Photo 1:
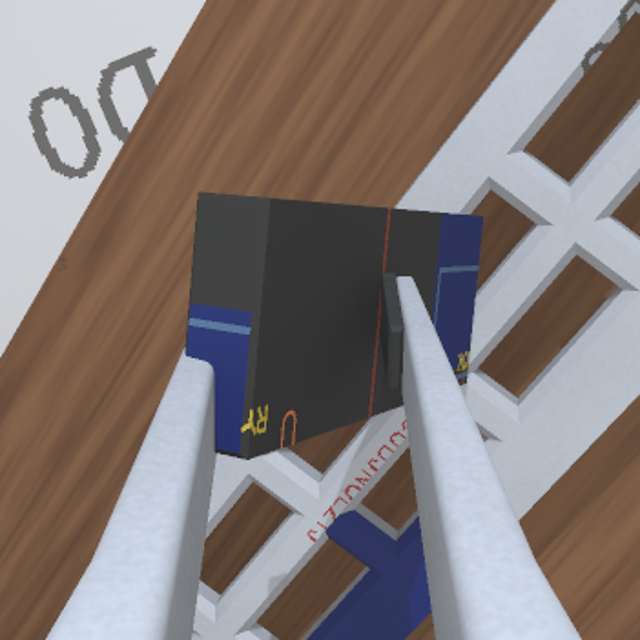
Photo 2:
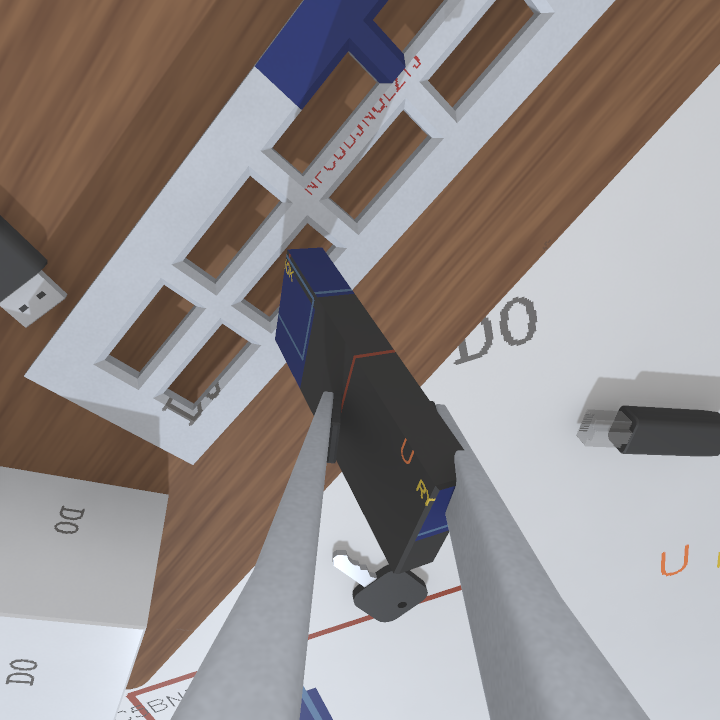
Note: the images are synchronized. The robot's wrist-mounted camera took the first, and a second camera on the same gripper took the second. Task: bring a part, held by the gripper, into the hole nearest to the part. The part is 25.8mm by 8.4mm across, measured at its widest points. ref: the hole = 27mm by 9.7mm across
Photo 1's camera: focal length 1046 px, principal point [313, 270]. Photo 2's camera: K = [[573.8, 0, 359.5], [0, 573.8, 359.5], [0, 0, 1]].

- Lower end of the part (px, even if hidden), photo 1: [450, 296]
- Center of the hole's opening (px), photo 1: [462, 272]
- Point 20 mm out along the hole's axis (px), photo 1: [454, 309]
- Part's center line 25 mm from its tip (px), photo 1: [386, 304]
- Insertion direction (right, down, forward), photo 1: [0.19, -0.27, 0.94]
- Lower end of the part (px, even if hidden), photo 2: [296, 294]
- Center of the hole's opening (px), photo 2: [288, 277]
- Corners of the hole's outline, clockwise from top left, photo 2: [308, 225], [337, 249], [270, 325], [240, 304]
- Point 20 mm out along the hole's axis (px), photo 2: [294, 308]
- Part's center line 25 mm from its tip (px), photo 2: [337, 363]
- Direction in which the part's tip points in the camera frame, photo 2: [-0.42, -0.66, 0.63]
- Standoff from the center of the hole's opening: 12.4 mm
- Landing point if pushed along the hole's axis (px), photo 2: [292, 275]
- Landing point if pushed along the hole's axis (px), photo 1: [455, 274]
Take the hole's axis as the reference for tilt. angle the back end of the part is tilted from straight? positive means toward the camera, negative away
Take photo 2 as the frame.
-17°
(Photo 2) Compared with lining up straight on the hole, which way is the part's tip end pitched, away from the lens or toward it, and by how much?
Toward the lens, 17°
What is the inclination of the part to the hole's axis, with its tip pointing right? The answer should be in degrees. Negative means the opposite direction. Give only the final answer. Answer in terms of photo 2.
-13
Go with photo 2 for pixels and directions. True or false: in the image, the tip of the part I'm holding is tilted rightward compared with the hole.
False
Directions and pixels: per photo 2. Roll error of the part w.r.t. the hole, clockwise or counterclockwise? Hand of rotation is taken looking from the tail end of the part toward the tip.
Counterclockwise
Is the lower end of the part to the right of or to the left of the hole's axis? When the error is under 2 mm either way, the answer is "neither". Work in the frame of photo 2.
neither
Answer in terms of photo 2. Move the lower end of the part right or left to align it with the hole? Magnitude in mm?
1.2 mm left
